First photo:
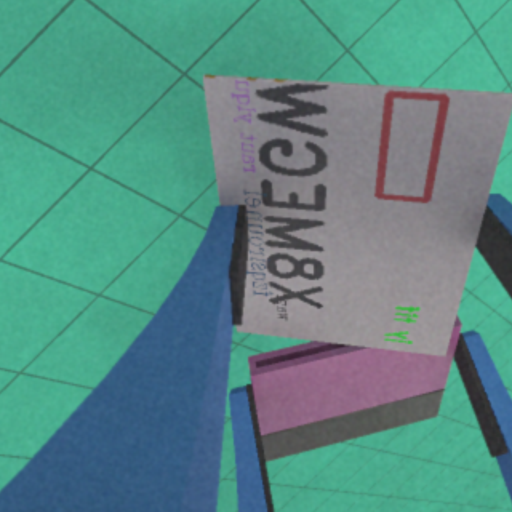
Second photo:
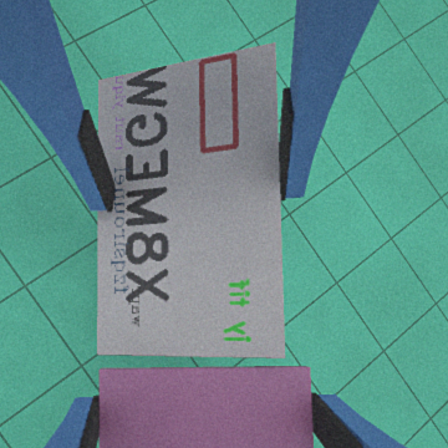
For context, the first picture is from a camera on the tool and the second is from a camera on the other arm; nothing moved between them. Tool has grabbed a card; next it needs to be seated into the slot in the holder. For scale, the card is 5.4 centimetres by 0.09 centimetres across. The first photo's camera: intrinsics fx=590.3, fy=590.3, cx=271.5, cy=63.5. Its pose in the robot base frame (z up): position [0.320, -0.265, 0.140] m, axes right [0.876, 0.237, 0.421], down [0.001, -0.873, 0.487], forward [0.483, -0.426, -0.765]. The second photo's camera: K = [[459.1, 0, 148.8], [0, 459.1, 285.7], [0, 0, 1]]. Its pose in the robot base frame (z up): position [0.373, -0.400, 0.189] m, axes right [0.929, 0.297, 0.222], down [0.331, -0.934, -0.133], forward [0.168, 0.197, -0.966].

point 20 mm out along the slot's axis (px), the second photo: [202, 296]
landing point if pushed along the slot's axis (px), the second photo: [184, 368]
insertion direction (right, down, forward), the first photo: [0.04, 0.80, 0.59]
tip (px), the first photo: [338, 342]
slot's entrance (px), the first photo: [356, 340]
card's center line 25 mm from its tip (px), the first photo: [341, 286]
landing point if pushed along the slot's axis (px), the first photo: [338, 348]
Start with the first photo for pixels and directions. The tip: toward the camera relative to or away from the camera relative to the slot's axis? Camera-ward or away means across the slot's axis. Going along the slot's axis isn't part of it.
toward
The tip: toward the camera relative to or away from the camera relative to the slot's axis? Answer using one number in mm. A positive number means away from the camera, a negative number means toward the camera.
-2.9
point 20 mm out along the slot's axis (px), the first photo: [359, 297]
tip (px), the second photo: [184, 356]
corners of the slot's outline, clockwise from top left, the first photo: [257, 361], [448, 315], [451, 321], [258, 367]
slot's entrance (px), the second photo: [203, 367]
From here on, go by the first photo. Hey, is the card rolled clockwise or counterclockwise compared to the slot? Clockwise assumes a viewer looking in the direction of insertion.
clockwise
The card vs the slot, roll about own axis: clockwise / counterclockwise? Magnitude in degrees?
20 deg clockwise
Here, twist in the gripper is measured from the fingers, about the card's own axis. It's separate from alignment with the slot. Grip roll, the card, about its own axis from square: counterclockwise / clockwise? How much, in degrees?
9 deg clockwise
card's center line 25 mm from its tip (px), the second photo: [183, 267]
